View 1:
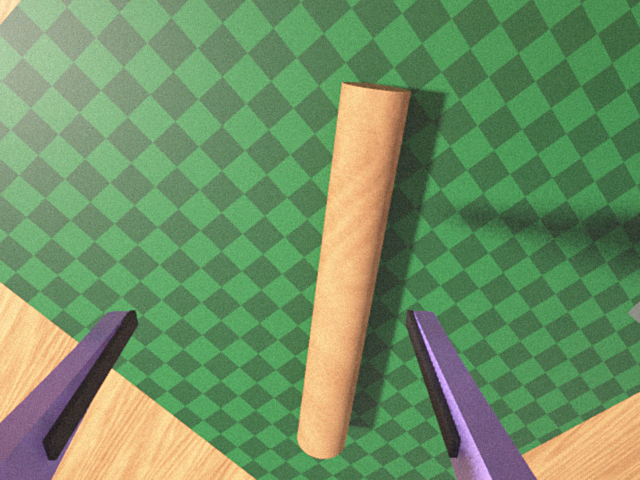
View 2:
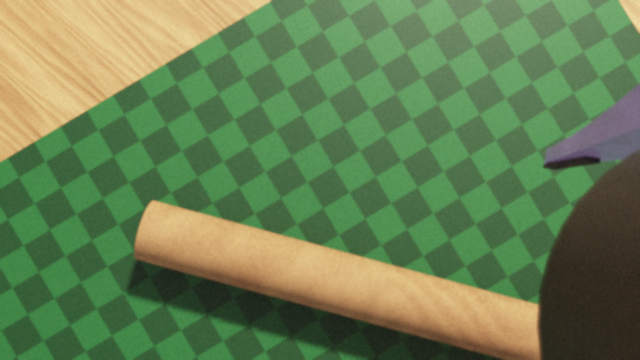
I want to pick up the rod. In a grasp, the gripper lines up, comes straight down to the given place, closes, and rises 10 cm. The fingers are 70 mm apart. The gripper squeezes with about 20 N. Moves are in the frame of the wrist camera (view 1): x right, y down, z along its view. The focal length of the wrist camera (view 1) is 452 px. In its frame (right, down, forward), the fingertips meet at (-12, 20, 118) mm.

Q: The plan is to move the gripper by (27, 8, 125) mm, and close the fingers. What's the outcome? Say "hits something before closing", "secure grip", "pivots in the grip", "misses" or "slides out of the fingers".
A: secure grip

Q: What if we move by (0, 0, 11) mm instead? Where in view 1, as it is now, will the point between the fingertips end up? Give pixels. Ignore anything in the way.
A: (276, 310)

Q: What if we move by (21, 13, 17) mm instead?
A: (349, 350)

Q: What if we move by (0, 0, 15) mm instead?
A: (277, 308)

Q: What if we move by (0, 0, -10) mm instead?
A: (268, 324)

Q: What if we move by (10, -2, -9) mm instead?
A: (308, 315)

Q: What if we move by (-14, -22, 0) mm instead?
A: (220, 233)

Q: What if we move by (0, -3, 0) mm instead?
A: (272, 305)

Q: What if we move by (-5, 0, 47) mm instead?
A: (273, 294)
